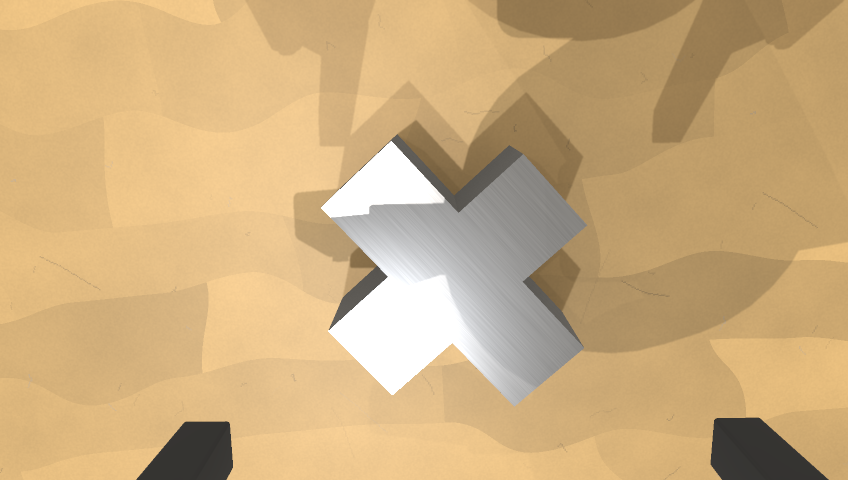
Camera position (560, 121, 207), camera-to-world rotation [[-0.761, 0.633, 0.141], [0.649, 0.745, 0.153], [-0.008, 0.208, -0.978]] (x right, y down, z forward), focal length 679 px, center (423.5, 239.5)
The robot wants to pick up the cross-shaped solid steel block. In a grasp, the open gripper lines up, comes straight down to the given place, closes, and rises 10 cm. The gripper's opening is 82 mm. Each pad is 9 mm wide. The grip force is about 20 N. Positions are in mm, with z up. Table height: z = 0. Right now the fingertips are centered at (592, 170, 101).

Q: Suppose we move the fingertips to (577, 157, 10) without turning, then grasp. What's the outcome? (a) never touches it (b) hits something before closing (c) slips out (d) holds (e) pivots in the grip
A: d

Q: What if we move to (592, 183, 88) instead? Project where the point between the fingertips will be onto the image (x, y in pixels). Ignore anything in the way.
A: (510, 458)

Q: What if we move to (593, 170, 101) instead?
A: (468, 446)

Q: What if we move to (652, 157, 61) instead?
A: (232, 468)
